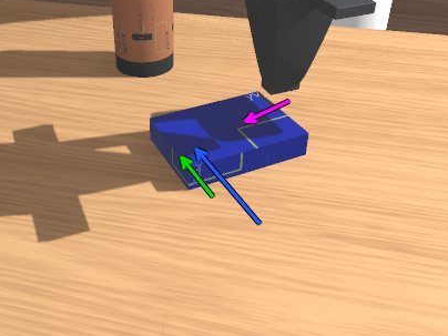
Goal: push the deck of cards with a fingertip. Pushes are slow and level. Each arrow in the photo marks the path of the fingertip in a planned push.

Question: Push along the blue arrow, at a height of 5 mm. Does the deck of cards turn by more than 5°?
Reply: Yes
